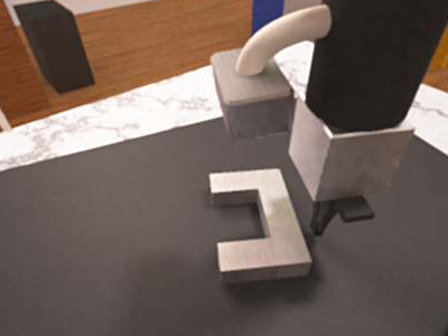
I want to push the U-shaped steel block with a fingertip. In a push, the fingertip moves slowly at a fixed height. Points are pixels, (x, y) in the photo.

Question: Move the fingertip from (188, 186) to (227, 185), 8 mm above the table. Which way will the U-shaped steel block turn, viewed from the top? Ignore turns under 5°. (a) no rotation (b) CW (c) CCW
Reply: b

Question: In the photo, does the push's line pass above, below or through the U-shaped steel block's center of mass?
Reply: Above it

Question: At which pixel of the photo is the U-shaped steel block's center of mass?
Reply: (260, 218)

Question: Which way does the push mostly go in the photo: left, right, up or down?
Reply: right
